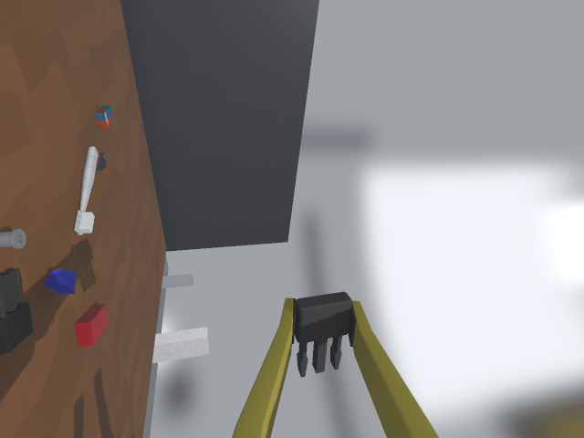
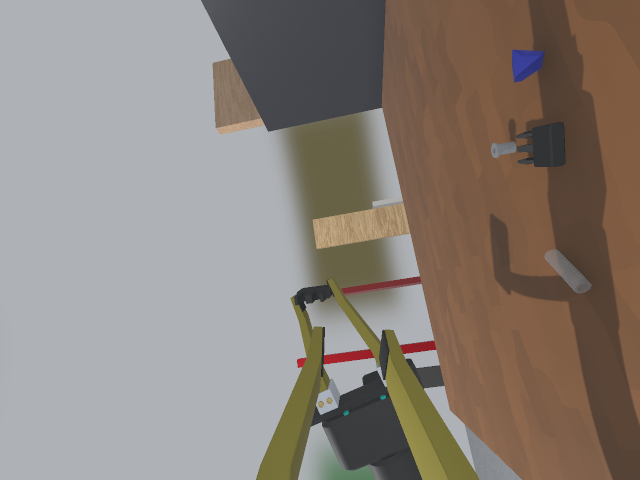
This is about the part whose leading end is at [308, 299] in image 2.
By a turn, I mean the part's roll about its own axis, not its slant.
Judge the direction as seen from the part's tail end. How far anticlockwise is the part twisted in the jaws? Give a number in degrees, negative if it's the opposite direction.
18

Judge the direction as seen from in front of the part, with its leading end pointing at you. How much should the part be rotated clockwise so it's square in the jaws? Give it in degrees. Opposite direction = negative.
-18
